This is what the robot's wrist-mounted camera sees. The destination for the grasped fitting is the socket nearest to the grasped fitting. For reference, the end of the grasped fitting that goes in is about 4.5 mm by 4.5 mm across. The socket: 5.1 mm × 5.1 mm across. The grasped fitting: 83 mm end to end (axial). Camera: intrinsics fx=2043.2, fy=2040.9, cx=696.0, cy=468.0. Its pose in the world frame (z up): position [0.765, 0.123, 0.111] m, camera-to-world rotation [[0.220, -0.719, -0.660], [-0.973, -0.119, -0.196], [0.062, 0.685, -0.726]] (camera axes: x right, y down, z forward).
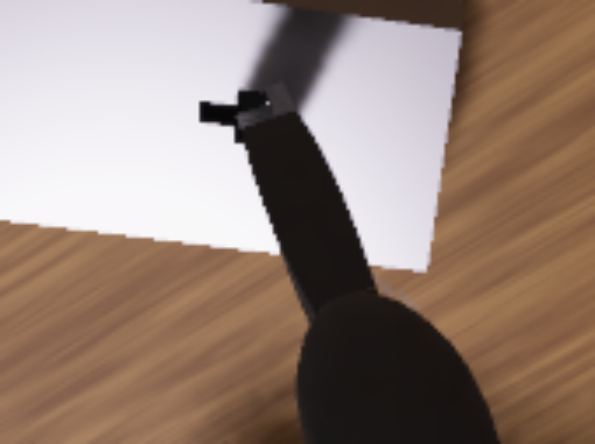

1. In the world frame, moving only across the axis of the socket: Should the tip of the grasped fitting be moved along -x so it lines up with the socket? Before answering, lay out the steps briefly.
Move right ≈ -2.4 mm, along [-0.07, -1.00, 0.00]
Move to the far side ≈ 1.6 mm, along [-1.00, 0.07, 0.00]
x: -2.4 × -0.07 + 1.6 × -1.0 = -1.4 mm
So: yes

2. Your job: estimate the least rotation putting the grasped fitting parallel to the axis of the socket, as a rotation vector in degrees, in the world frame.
[-14, -11, 0]

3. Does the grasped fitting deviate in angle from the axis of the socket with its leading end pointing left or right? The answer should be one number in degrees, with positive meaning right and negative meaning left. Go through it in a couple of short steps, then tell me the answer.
Leading end at [264, 113]
30 mm back along its center line: [337, 289]
If it were straight, that would be at [225, 350]
The difference has a component of 98.7 px right
At about 14.54 px/mm, that's 98.7 / 14.54 = 6.8 mm
Its rear end leans asin(6.8 / 30) = 13° that way, so its leading end points left
So: -13

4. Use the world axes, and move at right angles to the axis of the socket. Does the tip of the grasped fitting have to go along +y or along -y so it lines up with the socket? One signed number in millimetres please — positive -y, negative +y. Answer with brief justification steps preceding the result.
Move right ≈ -2.4 mm, along [-0.07, -1.00, 0.00]
Move to the far side ≈ 1.6 mm, along [-1.00, 0.07, 0.00]
y: -2.4 × -1.0 + 1.6 × 0.07 = 2.5 mm
So: -2.5

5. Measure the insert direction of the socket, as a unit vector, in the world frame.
[0.00, 0.00, -1.00]

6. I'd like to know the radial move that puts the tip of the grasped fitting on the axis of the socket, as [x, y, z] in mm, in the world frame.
[-1.4, 2.5, 0.0]

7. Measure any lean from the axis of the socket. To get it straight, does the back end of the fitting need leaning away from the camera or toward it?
Away from the camera

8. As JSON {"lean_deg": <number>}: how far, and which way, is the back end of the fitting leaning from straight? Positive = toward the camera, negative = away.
{"lean_deg": 12}

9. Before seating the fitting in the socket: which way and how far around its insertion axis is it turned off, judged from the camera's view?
counterclockwise 21°

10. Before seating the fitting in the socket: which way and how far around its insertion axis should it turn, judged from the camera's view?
clockwise 21°

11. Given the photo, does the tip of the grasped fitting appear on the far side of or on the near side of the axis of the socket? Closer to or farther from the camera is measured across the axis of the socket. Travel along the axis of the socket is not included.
near side

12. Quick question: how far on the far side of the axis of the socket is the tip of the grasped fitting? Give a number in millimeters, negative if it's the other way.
-1.6

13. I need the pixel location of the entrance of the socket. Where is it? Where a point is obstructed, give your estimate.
[233, 116]

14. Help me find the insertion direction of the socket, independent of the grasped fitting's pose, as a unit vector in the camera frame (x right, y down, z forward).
[-0.06, -0.69, 0.73]

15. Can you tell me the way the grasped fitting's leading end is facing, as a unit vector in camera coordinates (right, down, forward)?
[-0.33, -0.55, 0.77]

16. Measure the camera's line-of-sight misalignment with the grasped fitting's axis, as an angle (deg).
26 degrees

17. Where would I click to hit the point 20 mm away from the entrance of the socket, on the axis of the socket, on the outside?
[205, 265]

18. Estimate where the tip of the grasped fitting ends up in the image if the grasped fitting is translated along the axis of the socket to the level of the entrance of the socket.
[265, 106]
